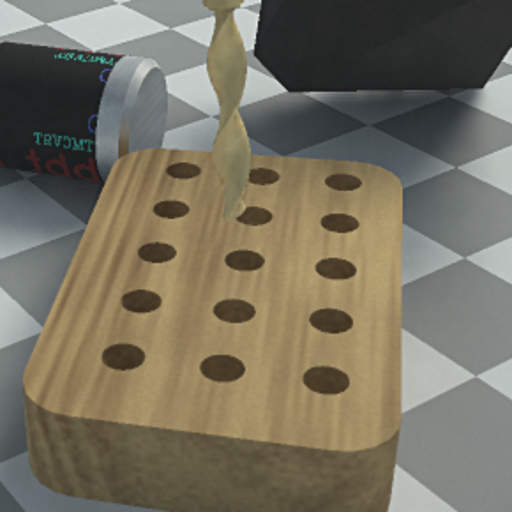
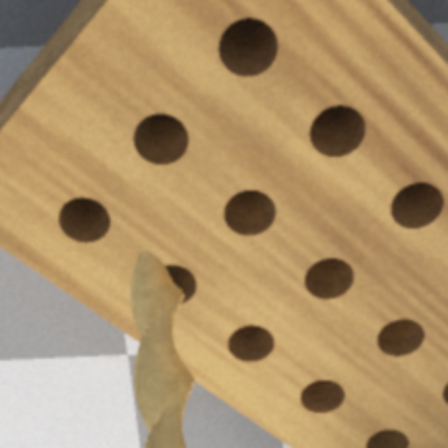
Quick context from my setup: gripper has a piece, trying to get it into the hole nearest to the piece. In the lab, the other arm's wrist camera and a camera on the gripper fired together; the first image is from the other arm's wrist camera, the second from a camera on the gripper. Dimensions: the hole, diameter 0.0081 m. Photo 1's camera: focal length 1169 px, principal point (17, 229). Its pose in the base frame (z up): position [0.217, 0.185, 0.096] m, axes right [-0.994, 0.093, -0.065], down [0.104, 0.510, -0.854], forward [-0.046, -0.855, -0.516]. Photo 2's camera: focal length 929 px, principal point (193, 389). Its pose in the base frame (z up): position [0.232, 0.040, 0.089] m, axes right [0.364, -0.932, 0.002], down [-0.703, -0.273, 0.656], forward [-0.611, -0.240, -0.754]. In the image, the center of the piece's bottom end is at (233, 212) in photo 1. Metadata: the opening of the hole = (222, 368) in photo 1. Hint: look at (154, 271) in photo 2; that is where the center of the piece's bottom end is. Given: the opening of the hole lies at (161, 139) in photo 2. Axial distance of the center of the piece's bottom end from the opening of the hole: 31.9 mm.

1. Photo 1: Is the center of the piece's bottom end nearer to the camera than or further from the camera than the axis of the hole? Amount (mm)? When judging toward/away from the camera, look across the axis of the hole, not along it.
Further, 0.8 mm

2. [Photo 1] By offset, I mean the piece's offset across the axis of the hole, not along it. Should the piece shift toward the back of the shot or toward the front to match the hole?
Toward the front

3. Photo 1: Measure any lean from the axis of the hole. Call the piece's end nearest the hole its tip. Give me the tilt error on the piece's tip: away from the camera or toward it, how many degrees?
Toward the camera, 2.3°

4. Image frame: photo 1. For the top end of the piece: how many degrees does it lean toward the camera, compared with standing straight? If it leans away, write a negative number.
-2.3°

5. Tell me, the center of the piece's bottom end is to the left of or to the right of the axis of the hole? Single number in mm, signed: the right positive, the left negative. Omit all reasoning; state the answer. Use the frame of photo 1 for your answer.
1.1

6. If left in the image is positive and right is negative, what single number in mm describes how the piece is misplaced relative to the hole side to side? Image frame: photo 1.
-1.1 mm

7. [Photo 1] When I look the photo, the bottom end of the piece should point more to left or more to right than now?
left

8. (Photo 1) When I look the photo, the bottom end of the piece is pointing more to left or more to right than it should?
right

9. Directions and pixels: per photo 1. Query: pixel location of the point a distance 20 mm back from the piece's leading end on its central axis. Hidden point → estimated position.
(228, 100)

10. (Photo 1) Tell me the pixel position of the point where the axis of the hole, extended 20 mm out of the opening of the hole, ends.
(225, 274)

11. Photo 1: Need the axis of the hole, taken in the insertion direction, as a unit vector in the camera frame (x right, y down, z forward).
[0.07, 0.85, 0.52]

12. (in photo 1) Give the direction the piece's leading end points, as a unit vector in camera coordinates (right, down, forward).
[0.13, 0.87, 0.47]

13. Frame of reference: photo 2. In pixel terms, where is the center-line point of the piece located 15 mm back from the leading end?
(161, 345)

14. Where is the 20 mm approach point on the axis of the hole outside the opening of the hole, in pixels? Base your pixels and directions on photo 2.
(157, 210)

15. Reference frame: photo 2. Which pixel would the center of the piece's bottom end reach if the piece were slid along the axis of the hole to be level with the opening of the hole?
(161, 148)

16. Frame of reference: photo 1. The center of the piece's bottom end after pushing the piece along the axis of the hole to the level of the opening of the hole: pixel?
(228, 365)

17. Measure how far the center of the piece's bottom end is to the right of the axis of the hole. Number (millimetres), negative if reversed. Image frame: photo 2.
0.1

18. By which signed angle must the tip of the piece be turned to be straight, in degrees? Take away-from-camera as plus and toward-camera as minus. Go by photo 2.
-2.3°

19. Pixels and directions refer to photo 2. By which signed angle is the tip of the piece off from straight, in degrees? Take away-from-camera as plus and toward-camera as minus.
+2.3°
